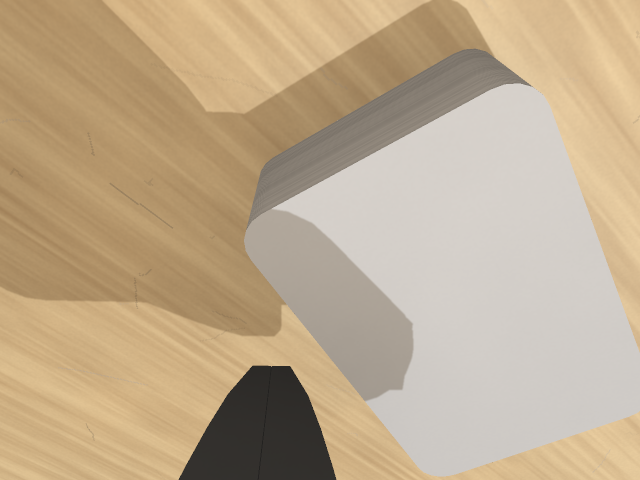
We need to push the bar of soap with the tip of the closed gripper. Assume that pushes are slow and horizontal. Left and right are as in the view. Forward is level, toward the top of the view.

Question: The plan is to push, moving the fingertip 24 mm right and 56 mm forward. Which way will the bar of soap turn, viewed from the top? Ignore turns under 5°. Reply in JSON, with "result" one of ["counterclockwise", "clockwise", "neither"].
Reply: {"result": "clockwise"}

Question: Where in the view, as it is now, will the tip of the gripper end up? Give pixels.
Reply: (381, 181)

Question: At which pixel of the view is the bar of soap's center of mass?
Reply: (454, 290)

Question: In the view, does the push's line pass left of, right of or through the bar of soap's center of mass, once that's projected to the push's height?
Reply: Left of it

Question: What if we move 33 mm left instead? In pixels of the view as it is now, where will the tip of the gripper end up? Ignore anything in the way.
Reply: (141, 381)

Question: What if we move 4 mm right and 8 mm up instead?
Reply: (286, 408)

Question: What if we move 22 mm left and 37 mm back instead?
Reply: (204, 471)
